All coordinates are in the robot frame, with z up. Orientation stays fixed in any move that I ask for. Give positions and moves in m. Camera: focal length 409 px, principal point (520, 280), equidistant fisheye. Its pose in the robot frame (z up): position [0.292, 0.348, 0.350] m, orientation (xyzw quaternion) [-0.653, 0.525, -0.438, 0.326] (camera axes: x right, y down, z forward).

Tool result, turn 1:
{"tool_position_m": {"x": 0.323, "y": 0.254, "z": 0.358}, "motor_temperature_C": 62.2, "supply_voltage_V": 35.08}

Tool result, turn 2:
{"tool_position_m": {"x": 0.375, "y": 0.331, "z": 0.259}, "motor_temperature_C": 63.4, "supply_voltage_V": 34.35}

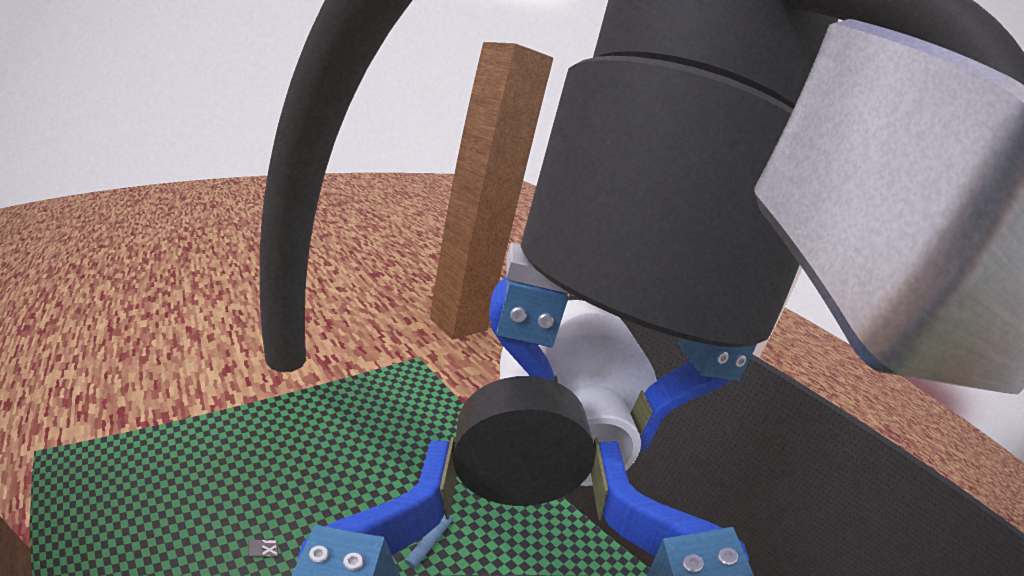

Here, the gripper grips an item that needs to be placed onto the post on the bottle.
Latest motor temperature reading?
63.4 C
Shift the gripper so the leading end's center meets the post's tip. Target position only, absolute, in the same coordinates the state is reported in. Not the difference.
{"x": 0.380, "y": 0.303, "z": 0.248}
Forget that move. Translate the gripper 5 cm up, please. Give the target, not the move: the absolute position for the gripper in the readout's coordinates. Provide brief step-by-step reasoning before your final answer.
Now at {"x": 0.375, "y": 0.331, "z": 0.259}
Move by {"x": 0.000, "y": 0.000, "z": 0.050}
x: 0.375 + 0.000 = 0.375
y: 0.331 + 0.000 = 0.331
z: 0.259 + 0.050 = 0.309
So: {"x": 0.375, "y": 0.331, "z": 0.309}
